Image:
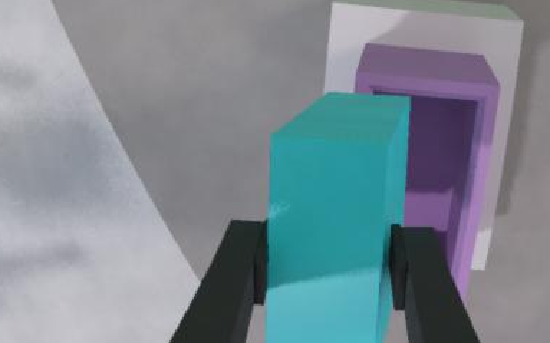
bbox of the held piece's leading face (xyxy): [321, 91, 410, 274]
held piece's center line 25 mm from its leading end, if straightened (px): [358, 224]
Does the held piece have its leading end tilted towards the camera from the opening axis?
no
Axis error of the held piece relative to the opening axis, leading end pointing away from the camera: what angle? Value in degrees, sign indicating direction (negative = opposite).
6
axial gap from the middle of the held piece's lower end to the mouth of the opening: 12.5 mm
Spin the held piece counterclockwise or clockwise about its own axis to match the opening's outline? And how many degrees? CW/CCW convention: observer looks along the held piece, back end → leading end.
4 degrees clockwise
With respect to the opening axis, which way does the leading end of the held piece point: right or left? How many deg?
4 degrees right
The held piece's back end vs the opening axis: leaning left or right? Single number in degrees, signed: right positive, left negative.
-4
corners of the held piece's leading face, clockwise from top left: [328, 91], [410, 96], [399, 274], [321, 267]
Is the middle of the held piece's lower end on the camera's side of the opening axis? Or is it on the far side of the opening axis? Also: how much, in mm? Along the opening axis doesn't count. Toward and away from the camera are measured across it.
6.8 mm to the camera's side
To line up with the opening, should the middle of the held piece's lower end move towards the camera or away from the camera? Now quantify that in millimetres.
6.8 mm away
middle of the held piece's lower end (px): [364, 185]
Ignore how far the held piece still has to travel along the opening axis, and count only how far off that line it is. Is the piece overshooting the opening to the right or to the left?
left
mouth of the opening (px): [413, 194]
